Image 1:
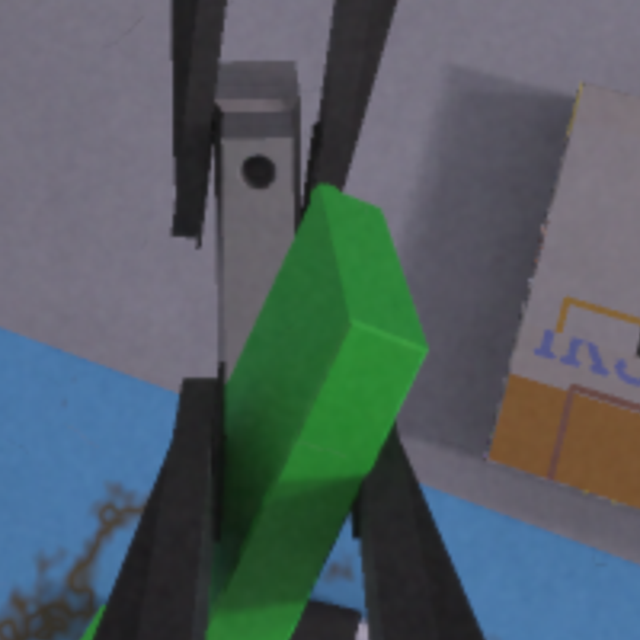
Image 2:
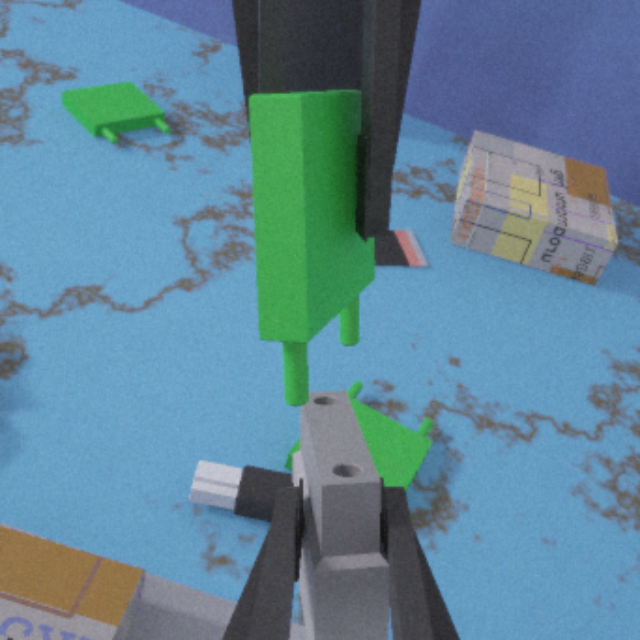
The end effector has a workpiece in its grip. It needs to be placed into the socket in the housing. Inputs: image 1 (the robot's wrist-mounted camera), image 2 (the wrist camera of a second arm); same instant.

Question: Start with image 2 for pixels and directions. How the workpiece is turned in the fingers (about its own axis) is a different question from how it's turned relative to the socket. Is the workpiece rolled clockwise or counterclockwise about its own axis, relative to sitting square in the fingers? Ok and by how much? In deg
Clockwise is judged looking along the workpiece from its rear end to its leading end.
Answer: 24.5 deg clockwise
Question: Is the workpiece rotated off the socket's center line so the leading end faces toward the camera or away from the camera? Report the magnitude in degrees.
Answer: 0.2 deg away
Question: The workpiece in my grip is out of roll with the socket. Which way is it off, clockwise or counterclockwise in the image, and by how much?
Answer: Clockwise, by 24.5°.
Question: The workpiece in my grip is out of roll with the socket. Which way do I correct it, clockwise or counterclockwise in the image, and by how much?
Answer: Counterclockwise, by 24.5°.
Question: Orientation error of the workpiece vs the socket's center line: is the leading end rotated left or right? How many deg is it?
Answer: 1.5 deg right
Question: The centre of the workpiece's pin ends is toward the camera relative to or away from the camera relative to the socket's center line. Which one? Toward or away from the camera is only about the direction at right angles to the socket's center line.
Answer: Toward
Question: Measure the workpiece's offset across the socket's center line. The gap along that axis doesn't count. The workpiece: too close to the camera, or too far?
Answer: Too close
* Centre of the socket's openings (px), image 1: (259, 280)
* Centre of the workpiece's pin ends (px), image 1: (275, 304)
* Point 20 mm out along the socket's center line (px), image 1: (259, 344)
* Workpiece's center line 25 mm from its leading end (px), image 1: (285, 396)
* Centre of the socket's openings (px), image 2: (335, 431)
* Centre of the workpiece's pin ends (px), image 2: (326, 370)
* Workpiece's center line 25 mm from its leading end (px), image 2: (322, 237)
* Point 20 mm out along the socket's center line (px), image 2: (336, 330)
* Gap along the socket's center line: 13.1 mm
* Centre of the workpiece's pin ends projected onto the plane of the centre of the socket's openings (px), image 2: (325, 437)
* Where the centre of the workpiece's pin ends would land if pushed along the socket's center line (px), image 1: (274, 264)
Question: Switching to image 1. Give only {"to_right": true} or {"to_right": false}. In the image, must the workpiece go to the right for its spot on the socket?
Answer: {"to_right": false}
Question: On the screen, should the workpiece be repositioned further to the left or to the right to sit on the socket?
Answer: It should be repositioned further to the left.
